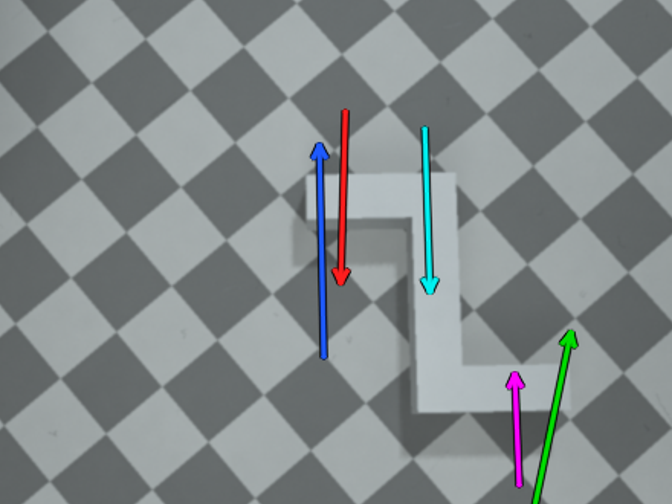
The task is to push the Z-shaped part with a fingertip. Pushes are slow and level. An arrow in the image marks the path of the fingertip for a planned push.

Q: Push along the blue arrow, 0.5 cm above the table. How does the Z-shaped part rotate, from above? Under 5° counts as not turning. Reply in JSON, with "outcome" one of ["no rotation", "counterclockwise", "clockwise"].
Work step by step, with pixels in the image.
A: The push goes from (323, 357) to (319, 145).
In the image, it goes mostly up.
The center of mass is at (433, 294).
The push's line passes left of the center of mass.
Pushing up, left of the center of mass, turns it clockwise.
Answer: {"outcome": "clockwise"}
